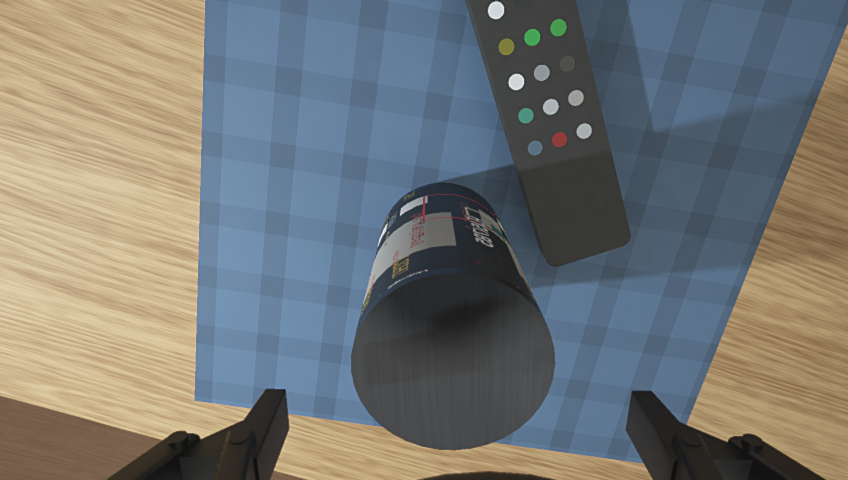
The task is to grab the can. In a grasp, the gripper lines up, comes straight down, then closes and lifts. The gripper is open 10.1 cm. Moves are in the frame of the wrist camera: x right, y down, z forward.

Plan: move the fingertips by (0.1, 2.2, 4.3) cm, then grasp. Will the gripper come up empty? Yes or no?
Yes

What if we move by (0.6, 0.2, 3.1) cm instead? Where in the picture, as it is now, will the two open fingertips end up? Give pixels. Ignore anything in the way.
(326, 386) and (610, 387)

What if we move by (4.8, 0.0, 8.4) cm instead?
(441, 349) and (662, 351)
